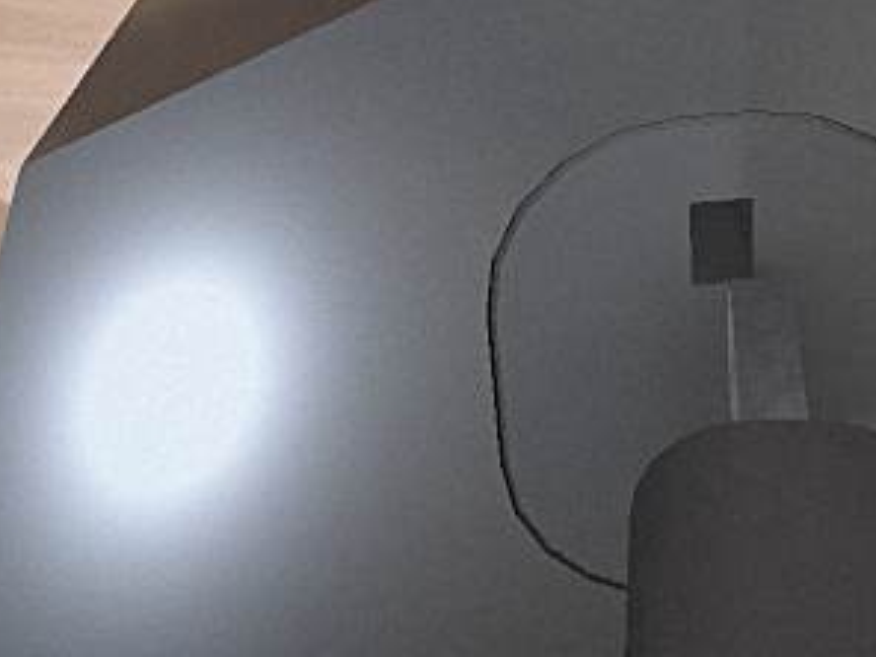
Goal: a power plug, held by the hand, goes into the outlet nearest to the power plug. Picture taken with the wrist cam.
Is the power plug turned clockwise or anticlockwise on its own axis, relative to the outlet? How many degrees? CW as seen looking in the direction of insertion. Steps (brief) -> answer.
Across its tip, its midline runs from (725, 442) to (781, 442)
Matched to the outlet, that would run from (725, 443) to (781, 441)
So it's rolled about 2° clockwise
Answer: Clockwise, 2°
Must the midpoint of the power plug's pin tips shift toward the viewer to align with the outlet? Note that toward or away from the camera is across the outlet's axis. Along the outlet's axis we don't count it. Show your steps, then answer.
Tip at (753, 442), outlet at (725, 371)
Gap along the axis ≈ 4.1 mm
Pushed straight in, it lands at (744, 405)
Its miss has a component of 37.6 px away from the viewer
Scale that way ≈ 11.06 px/mm
Offset = 37.6 / 11.06 = 3.4 mm
Answer: Yes
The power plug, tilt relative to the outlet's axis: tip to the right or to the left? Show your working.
Tip at (753, 442)
10 mm back along its center line: (762, 550)
If it were straight, that would be at (778, 547)
The difference has a component of 15.6 px to the left
At about 15.39 px/mm, that's 15.6 / 15.39 = 1.0 mm
Its back end leans asin(1.0 / 10) = 6° that way, so its tip points to the right
Answer: Right
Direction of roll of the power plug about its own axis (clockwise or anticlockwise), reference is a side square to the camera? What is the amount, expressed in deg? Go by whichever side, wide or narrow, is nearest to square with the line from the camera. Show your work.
Across its tip, its midline runs from (725, 442) to (781, 442)
Square to the camera, that would run from (725, 444) to (781, 440)
So it's rolled about 5° clockwise
Answer: Clockwise, 5°
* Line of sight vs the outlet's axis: 38°
